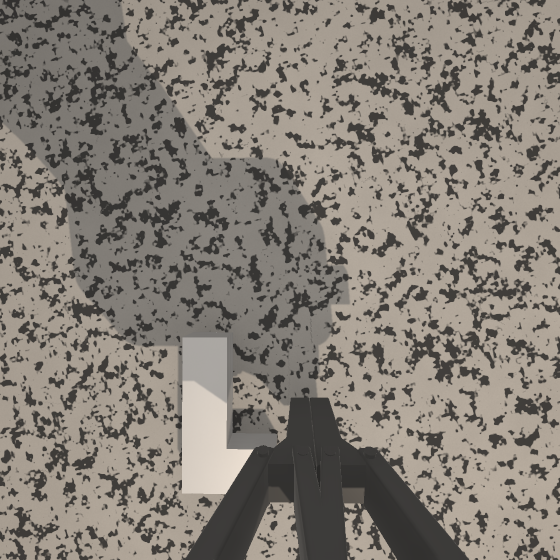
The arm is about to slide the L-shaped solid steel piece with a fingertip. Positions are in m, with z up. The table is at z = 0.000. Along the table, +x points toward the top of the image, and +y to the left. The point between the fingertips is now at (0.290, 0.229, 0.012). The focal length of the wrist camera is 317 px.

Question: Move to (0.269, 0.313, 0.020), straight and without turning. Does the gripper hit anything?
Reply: Yes.
